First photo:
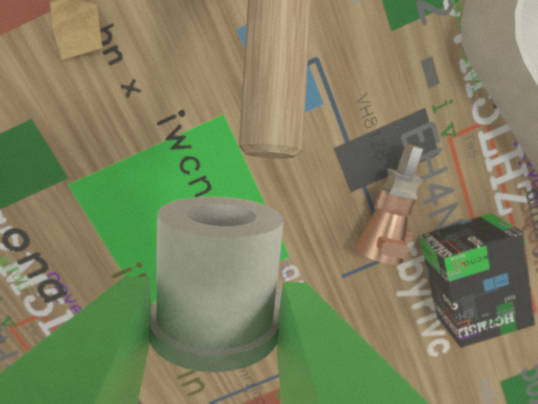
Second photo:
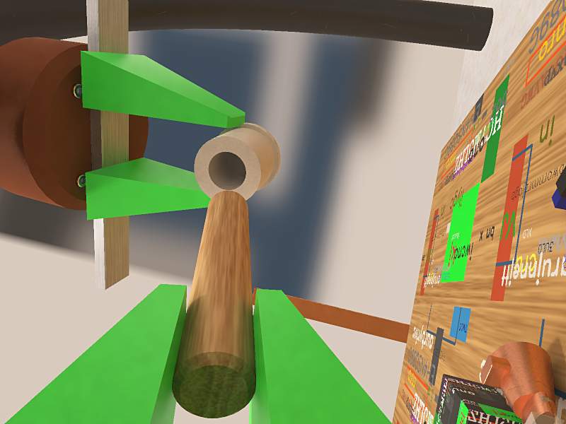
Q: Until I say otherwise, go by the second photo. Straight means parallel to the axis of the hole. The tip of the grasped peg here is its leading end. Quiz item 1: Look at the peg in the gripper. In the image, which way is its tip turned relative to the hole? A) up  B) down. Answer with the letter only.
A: A

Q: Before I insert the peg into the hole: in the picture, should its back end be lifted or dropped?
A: Lifted

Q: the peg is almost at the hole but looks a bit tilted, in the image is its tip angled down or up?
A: its tip is angled up.

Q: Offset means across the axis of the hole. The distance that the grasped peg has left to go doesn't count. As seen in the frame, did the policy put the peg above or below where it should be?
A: Below

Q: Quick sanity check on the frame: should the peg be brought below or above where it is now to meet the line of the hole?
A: Above

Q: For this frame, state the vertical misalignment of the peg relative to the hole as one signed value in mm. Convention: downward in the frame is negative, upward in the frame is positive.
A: -8.9 mm

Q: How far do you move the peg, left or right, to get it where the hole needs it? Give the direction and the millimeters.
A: 3.5 mm left

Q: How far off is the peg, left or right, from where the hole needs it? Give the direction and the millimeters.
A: 3.5 mm right

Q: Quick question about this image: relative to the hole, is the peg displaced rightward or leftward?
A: It's displaced rightward.

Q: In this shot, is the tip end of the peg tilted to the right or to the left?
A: It's tilted to the left.
